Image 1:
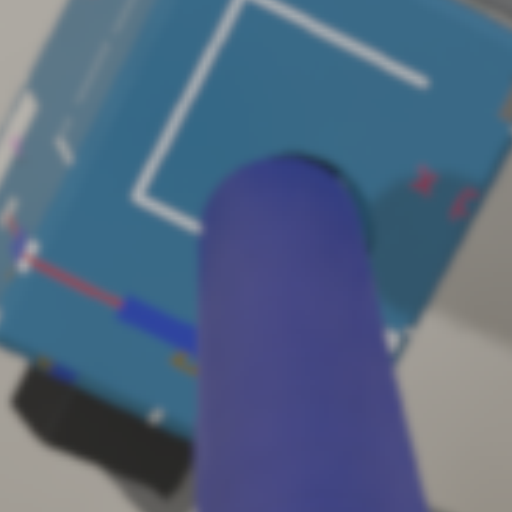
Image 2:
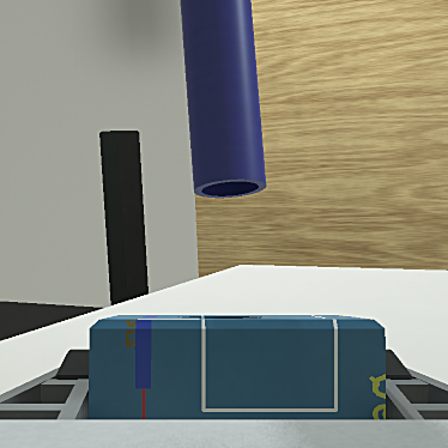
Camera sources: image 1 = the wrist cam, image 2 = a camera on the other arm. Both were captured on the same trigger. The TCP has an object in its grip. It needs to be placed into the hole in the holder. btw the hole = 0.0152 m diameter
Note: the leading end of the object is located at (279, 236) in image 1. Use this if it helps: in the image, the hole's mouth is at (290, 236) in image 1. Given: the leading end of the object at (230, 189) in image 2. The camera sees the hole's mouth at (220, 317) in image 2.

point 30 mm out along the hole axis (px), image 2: (220, 146)
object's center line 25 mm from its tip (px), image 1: (287, 306)
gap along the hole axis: 23.4 mm
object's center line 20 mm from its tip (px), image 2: (222, 84)
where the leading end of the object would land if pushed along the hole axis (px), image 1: (239, 185)
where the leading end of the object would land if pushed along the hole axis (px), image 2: (230, 316)
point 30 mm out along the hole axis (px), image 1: (348, 309)
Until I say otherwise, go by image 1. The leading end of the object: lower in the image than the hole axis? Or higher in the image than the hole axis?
higher
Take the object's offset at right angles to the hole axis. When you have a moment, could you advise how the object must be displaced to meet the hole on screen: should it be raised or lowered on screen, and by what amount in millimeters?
Lowered, 4.8 mm
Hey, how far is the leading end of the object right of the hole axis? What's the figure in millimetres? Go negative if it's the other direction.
-4.6
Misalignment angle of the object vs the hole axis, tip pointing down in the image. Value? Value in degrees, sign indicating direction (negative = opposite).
-1
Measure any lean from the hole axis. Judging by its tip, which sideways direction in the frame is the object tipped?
Right
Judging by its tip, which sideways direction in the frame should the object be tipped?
Left
